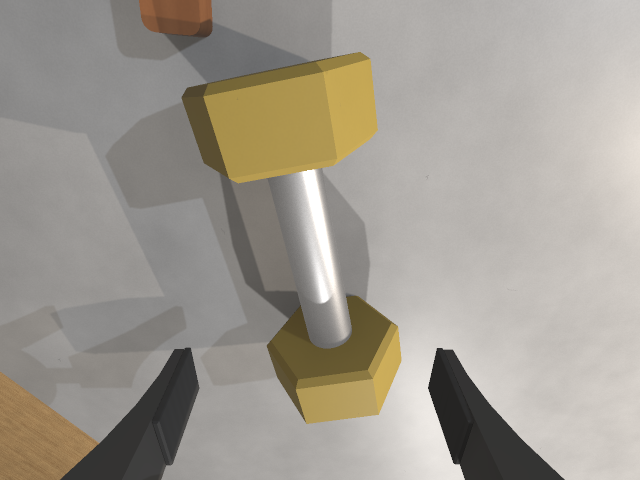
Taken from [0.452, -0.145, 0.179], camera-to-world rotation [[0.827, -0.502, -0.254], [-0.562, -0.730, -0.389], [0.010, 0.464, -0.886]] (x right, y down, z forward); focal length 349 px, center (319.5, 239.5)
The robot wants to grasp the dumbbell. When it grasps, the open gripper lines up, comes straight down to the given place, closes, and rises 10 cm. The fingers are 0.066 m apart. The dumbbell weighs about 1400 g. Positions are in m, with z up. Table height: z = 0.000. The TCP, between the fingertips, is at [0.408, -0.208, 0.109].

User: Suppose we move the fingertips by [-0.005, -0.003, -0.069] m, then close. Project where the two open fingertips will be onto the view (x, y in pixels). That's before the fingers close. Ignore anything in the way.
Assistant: [238, 257] and [381, 257]

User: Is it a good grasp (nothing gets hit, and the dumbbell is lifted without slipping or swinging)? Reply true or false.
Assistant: false

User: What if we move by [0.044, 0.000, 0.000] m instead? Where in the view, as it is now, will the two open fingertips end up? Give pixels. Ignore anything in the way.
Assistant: [325, 295] and [590, 296]

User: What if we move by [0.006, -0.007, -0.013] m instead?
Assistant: [238, 338] and [446, 339]

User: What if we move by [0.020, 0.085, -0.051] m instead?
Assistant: [98, 38] and [319, 41]

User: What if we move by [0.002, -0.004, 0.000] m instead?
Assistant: [211, 374] and [444, 374]

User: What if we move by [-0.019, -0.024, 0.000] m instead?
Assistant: [205, 436] and [411, 436]

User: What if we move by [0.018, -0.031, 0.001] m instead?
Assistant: [312, 408] and [533, 408]

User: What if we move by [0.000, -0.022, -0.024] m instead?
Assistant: [257, 349] and [438, 350]
